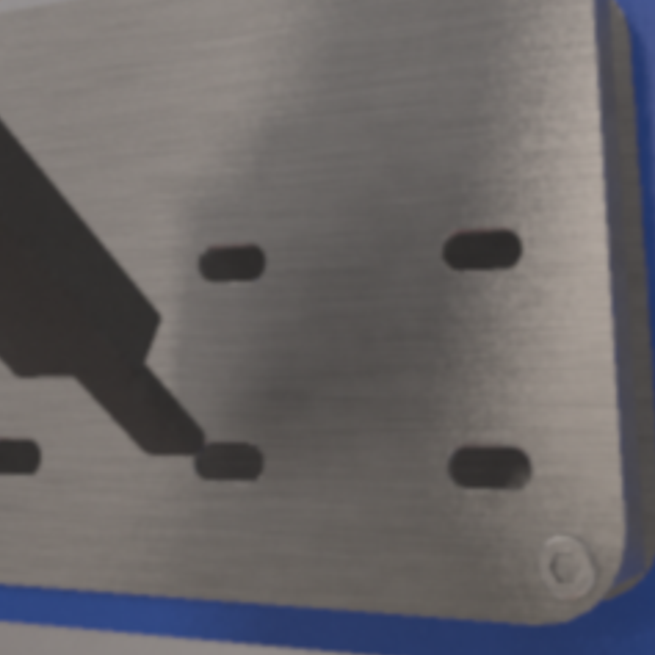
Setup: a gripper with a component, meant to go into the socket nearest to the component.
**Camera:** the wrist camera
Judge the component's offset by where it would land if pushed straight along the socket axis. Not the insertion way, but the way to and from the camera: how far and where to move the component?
0.7 mm closer to the camera
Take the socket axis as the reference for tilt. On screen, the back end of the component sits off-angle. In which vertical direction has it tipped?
Up
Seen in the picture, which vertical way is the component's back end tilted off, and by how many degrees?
Up, 31°
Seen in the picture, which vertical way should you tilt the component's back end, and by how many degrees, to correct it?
Down, 31°
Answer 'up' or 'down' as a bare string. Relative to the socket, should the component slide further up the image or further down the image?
down
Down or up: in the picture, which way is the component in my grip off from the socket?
up
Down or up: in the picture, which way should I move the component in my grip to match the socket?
down
